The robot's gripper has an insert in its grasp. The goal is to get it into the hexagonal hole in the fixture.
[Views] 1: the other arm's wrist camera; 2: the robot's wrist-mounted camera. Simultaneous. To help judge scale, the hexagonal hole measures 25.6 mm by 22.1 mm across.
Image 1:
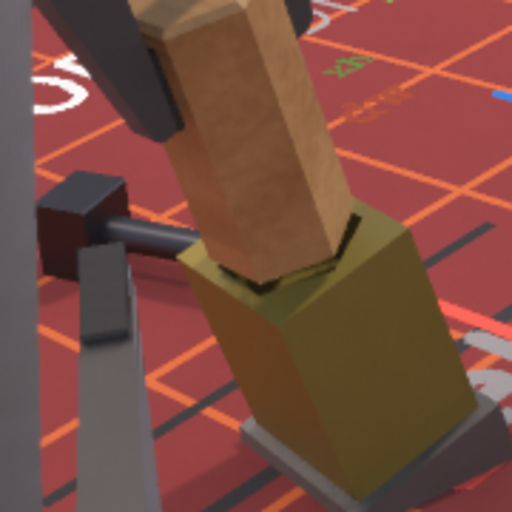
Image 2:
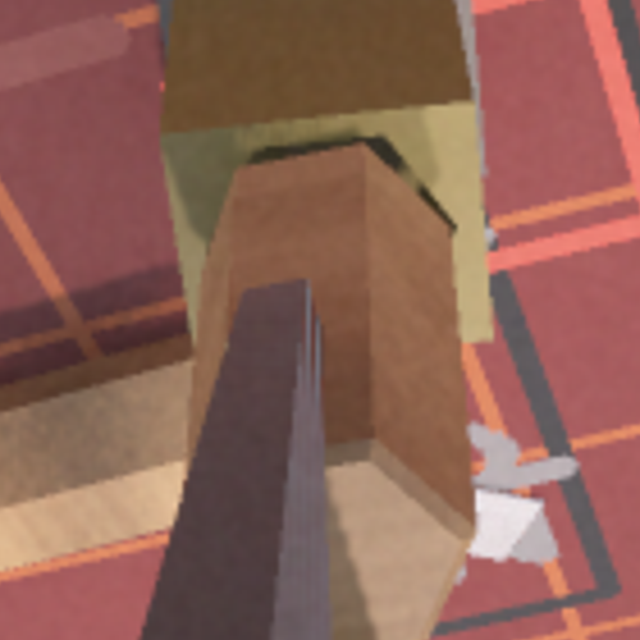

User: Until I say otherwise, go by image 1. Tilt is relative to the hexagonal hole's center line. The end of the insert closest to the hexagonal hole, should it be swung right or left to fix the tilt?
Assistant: It should be swung right.
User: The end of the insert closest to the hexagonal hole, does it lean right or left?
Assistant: It leans left.
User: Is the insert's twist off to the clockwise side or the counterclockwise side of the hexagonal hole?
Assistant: counterclockwise
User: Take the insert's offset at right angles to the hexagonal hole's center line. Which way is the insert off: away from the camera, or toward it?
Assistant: toward
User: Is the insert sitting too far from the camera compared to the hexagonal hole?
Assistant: No
